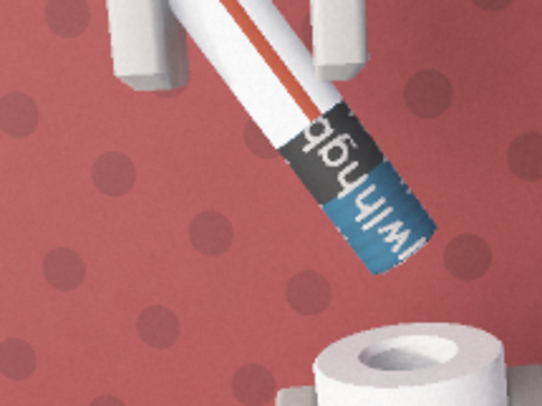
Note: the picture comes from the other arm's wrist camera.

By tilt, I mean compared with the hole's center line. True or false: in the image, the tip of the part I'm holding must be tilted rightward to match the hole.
False
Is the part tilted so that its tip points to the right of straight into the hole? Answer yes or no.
yes
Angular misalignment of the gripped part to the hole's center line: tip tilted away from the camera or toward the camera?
Toward
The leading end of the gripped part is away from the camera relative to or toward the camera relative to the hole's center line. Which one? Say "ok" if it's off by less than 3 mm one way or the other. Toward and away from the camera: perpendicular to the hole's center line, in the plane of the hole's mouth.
ok
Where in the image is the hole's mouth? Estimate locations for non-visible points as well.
[407, 352]
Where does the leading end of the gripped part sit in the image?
[405, 251]
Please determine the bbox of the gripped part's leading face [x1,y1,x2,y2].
[374, 227, 437, 276]
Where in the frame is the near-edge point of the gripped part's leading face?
[406, 260]
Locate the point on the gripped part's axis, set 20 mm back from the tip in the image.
[311, 126]
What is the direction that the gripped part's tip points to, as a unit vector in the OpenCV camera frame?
[0.60, 0.79, 0.14]
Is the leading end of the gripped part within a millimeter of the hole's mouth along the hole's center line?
No
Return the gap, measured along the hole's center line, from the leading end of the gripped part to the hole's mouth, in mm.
14
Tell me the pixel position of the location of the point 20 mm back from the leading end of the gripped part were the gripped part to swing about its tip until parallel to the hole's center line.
[390, 95]
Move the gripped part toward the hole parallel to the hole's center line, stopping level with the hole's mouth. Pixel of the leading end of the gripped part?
[416, 354]
